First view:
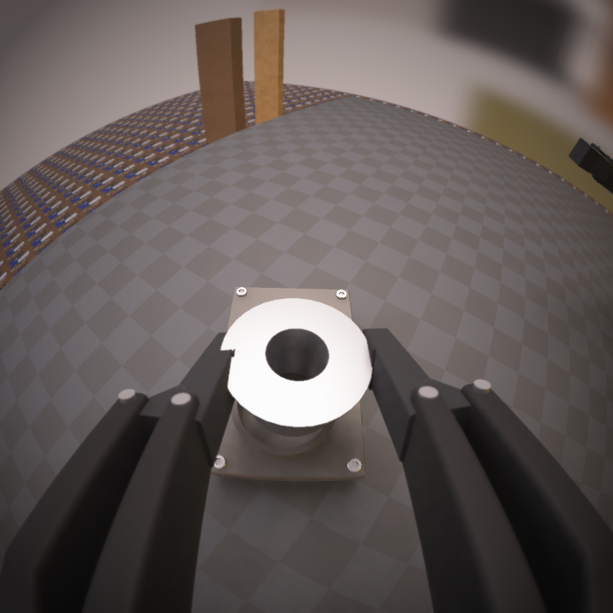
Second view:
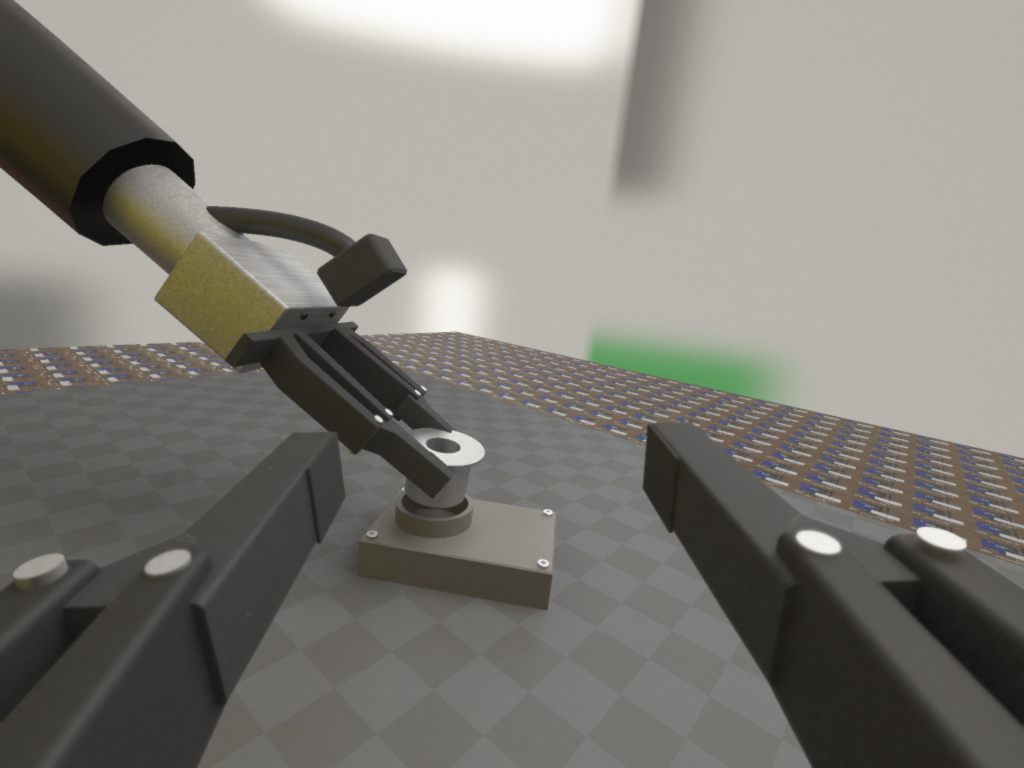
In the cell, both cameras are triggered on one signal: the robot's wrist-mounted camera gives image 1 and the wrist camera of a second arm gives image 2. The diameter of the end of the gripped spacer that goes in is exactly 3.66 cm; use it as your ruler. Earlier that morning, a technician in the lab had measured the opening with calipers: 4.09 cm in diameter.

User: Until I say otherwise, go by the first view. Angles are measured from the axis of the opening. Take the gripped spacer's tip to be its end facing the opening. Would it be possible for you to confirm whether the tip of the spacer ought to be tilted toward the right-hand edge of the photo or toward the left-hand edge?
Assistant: It ought to be tilted toward the right-hand edge.
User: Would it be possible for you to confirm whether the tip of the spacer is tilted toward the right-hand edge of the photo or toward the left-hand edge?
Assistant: It is tilted toward the left-hand edge.
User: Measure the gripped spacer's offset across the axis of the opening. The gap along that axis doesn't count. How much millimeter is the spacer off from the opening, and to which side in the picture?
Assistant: 3.7 mm to the right
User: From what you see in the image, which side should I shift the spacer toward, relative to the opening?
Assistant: The left
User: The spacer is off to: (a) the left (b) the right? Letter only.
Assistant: b
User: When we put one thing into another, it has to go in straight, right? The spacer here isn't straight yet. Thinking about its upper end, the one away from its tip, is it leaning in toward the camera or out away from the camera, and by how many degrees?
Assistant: Out away from the camera, 5.7 degrees.
